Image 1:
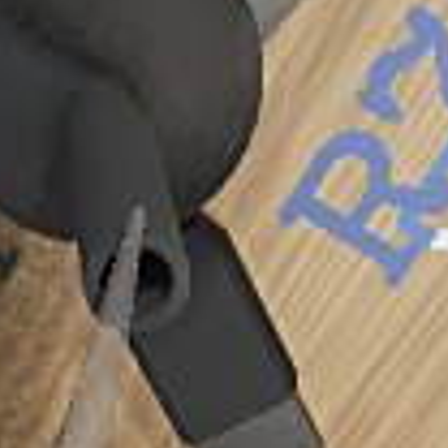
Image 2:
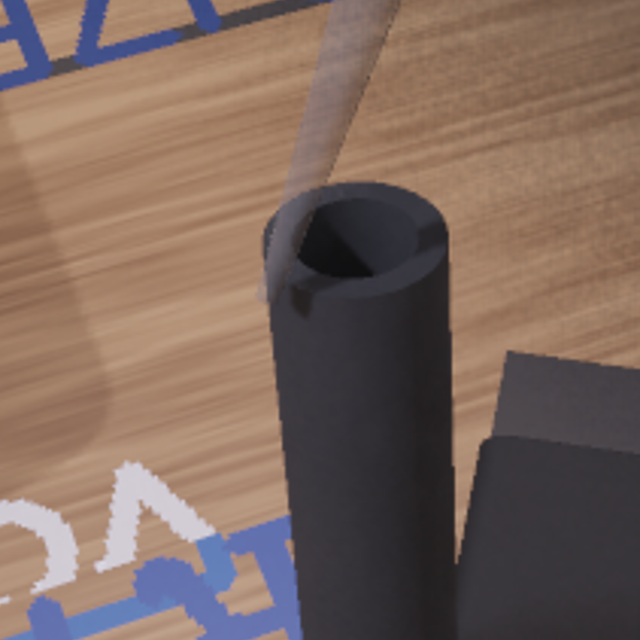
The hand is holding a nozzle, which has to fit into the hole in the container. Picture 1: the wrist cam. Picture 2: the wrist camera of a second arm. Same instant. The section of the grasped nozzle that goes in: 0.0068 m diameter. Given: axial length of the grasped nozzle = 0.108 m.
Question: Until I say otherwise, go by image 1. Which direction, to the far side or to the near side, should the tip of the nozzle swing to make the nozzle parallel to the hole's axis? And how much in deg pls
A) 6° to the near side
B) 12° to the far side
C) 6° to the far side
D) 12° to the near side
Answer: B

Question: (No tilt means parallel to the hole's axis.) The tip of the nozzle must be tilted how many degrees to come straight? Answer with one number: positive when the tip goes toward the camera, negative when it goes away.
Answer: -12°

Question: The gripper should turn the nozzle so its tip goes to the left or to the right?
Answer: So the tip goes to the left.

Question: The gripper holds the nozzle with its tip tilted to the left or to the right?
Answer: The tip is tilted to the right.

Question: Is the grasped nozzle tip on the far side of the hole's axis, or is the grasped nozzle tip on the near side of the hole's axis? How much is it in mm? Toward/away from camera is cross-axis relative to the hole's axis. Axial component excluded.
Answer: Near side, 7.9 mm

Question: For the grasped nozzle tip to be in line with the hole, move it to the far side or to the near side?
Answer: Far side
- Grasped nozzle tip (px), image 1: (139, 211)
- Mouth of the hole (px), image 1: (136, 282)
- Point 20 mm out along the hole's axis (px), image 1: (152, 368)
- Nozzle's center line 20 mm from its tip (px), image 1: (109, 337)
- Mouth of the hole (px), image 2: (355, 237)
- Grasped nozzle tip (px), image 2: (267, 298)
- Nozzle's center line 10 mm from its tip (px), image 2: (311, 164)
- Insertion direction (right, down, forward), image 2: [0.03, 0.73, 0.69]
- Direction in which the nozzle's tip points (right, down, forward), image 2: [-0.30, 0.73, 0.61]
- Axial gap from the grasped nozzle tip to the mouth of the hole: 0.4 mm
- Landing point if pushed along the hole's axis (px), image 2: (267, 303)
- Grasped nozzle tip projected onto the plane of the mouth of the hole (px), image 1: (138, 210)

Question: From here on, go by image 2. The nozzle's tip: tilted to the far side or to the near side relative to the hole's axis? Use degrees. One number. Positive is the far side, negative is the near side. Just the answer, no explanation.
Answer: -2

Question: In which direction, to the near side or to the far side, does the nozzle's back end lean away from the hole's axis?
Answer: Far side
